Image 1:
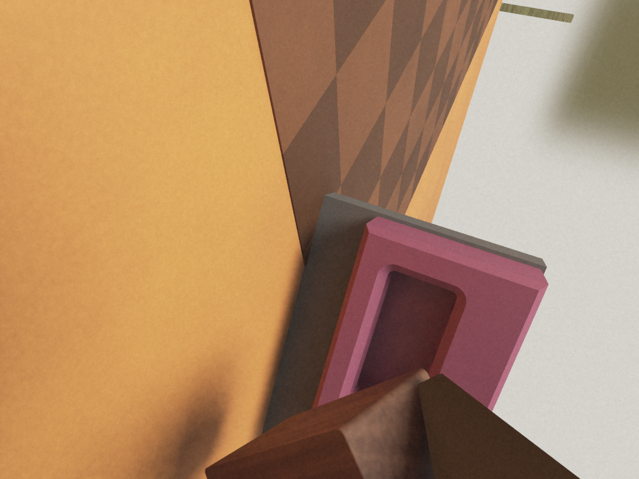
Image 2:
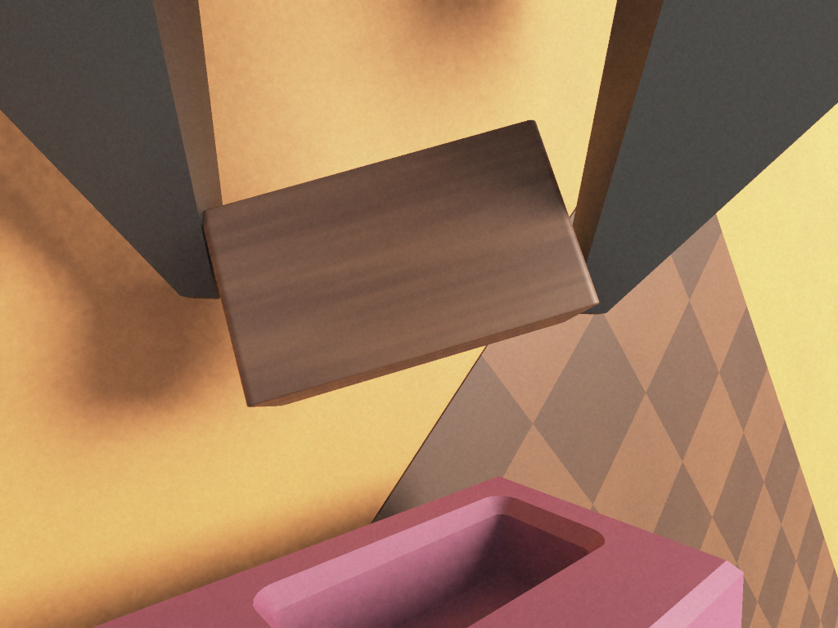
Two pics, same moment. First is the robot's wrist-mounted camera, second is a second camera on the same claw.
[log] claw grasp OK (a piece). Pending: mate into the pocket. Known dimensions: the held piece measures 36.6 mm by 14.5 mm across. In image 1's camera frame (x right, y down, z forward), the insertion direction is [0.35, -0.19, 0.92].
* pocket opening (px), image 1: (396, 357)
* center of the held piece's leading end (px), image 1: (364, 435)
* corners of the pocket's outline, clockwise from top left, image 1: (387, 271), (458, 296), (404, 438), (343, 409)
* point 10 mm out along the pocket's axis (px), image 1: (387, 379)
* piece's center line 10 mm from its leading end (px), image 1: (328, 464)
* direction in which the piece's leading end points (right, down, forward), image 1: [0.66, -0.12, 0.74]
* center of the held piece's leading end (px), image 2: (425, 359)
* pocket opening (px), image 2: (446, 563)
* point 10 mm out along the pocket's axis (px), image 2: (446, 481)
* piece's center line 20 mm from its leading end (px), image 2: (376, 194)
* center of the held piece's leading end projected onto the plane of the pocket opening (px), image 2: (426, 572)
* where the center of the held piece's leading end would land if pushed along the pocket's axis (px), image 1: (392, 368)
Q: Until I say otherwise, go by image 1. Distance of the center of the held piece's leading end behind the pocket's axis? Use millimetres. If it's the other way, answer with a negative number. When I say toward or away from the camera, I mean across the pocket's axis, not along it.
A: 3.1
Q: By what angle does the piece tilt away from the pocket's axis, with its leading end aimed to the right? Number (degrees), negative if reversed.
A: 21
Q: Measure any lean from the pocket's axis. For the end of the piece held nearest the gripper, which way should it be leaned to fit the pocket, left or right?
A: right
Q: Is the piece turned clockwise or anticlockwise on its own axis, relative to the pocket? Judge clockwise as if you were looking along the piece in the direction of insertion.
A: clockwise
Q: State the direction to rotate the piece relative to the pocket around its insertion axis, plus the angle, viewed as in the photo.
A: counterclockwise, 39°
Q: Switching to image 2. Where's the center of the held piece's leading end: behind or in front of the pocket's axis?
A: in front
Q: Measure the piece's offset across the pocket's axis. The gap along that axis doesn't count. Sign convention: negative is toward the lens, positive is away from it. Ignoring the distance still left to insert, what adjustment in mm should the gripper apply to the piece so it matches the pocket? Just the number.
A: 2.0
